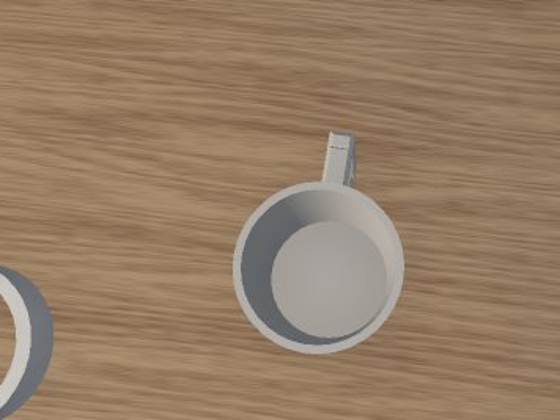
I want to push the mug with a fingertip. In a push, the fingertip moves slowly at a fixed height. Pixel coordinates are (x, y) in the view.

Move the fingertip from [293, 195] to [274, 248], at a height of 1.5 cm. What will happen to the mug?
It slides, and turns counterclockwise by about 15° (seen from above).
